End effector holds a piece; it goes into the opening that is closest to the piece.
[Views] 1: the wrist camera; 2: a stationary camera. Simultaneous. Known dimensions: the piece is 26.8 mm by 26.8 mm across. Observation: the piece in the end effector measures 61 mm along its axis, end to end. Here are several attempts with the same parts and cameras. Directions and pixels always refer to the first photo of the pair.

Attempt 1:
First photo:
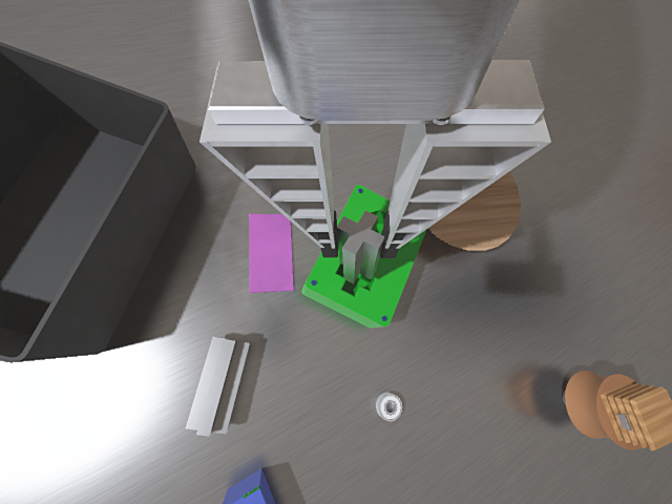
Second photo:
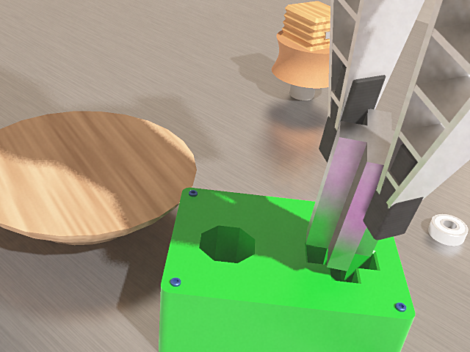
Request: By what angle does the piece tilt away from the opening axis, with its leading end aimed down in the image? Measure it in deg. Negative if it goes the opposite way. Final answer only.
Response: 6
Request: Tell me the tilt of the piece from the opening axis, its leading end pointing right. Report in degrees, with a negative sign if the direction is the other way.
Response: 13
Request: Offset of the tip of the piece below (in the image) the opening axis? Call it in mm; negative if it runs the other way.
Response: -5.0
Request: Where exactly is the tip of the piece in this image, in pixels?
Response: (357,266)
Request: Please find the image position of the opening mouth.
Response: (356,275)
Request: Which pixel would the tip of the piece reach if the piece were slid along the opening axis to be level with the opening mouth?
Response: (354,269)
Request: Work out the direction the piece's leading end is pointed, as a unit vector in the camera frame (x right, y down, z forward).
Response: [0.02, 0.36, 0.93]

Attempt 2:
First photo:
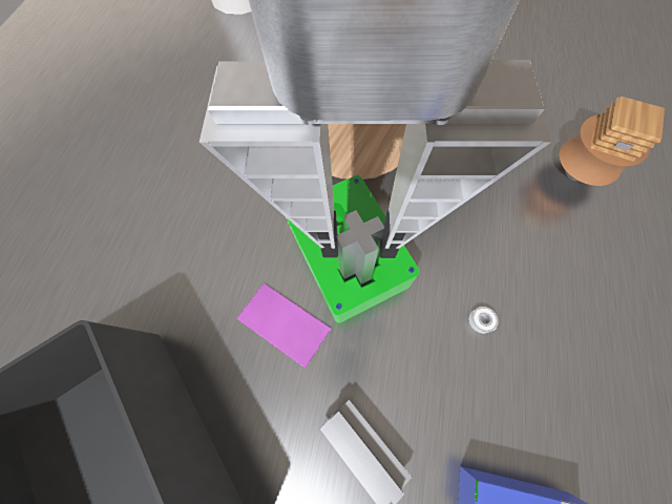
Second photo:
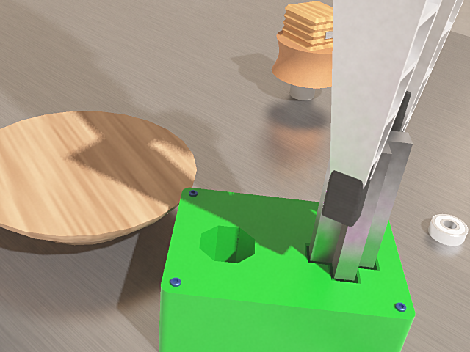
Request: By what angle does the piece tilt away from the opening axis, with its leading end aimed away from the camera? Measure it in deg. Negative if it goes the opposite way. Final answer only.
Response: 0
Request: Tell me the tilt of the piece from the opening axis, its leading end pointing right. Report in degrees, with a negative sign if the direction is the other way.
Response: 0
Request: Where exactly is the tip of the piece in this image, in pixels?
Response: (357,266)
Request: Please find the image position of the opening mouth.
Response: (359,266)
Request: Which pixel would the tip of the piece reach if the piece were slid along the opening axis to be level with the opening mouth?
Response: (357,266)
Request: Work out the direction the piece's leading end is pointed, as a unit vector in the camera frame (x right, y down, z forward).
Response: [0.02, 0.36, 0.93]

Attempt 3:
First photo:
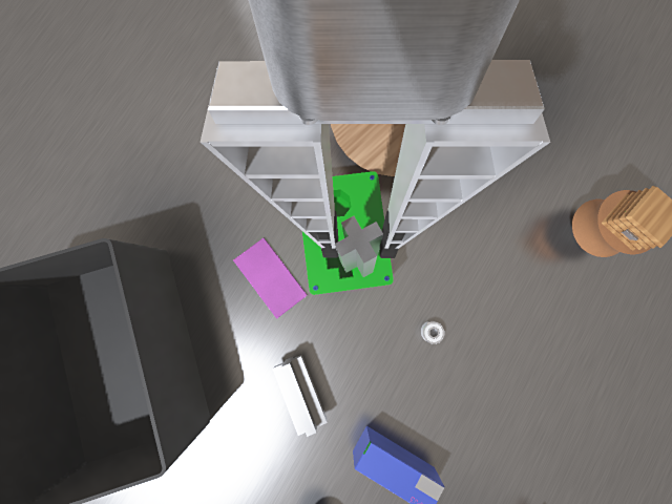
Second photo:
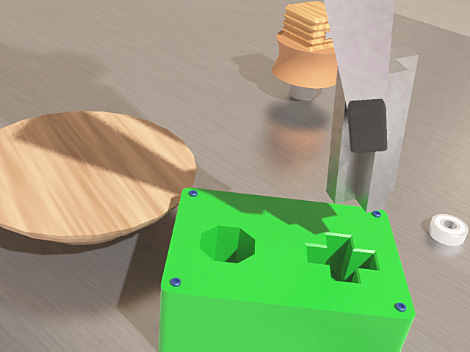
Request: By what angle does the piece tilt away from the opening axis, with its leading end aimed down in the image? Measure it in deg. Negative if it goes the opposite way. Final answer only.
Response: 7
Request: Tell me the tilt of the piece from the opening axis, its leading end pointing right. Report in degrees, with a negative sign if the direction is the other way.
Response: 5
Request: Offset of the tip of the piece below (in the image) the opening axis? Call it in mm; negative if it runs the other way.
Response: 1.6
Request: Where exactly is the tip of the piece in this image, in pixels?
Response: (359,259)
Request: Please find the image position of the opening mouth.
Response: (344,259)
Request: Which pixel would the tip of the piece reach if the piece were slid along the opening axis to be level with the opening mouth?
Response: (356,261)
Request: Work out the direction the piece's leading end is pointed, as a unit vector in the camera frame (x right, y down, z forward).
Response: [0.06, 0.21, 0.98]

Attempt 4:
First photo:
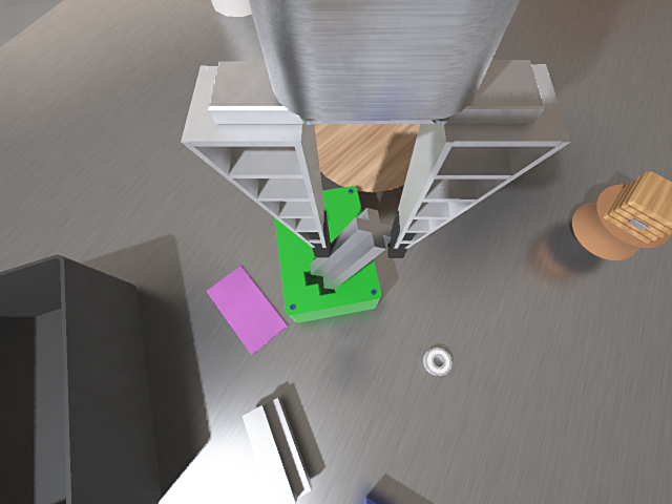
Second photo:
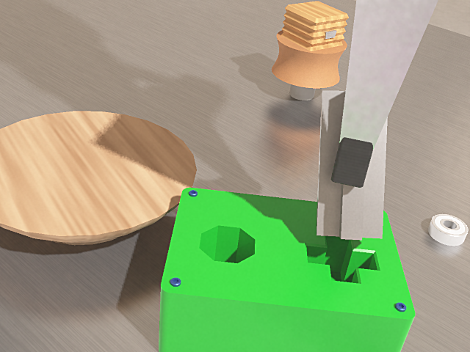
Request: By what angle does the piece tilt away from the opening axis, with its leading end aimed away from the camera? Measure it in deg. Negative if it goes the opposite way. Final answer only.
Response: -3
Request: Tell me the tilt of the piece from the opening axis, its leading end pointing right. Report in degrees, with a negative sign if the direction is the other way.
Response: -33
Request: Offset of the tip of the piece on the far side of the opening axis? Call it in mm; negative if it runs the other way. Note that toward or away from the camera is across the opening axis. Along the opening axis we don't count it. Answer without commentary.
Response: -1.2
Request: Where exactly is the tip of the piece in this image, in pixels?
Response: (327,271)
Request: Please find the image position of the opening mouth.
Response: (324,274)
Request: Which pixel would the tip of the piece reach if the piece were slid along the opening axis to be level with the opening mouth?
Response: (328,275)
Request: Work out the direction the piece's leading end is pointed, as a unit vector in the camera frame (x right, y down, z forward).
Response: [-0.50, 0.46, 0.73]
